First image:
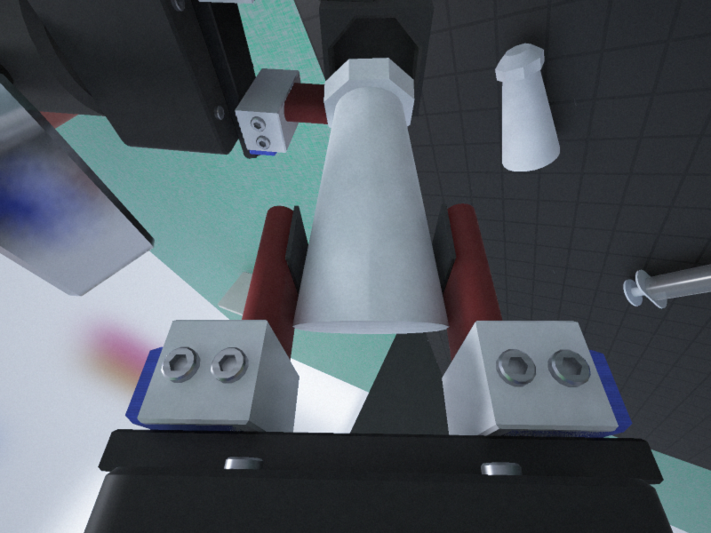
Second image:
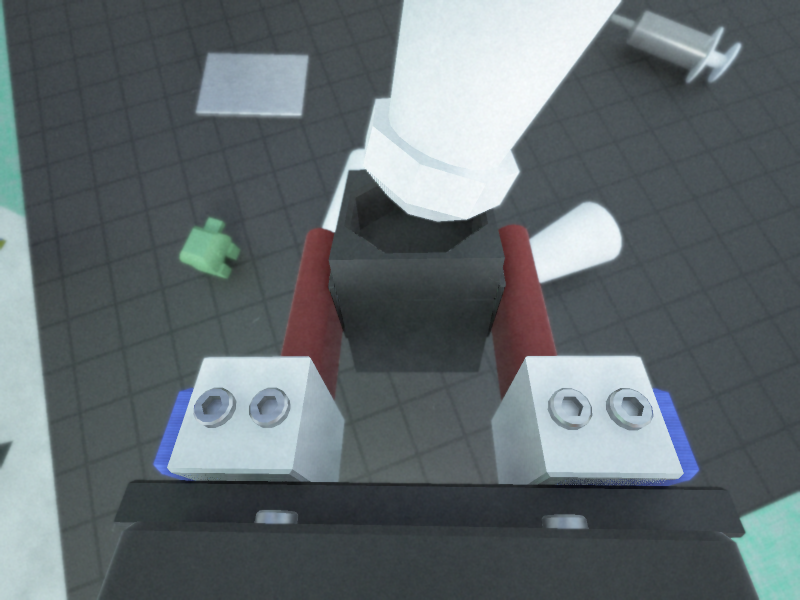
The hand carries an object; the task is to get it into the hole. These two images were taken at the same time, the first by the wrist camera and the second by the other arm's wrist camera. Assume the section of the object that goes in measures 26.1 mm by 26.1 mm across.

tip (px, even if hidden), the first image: [368, 79]
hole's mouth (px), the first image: [374, 69]
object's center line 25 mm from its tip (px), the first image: [369, 148]
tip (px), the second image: [421, 196]
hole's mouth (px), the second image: [415, 207]
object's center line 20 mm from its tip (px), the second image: [463, 93]
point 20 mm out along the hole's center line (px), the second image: [414, 107]
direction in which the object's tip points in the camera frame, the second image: [-0.30, 0.63, 0.71]
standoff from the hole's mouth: 3.7 mm
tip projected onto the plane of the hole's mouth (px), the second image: [421, 212]
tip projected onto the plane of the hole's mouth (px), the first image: [368, 73]
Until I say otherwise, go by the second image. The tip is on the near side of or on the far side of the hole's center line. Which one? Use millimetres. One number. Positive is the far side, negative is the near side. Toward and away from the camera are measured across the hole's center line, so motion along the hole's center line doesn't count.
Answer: -1.7
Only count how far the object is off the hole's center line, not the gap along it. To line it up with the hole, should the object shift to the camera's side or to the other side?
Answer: the other side
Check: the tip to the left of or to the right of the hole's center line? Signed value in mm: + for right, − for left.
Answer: 1.3
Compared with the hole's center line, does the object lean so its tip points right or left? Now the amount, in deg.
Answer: left, 19.5 degrees
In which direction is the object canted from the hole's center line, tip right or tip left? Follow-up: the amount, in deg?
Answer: left, 19.5 degrees
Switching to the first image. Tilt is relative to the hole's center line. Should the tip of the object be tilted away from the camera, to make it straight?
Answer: Yes
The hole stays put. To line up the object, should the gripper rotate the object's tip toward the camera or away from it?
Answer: Rotate the tip 19.5° away from the camera.
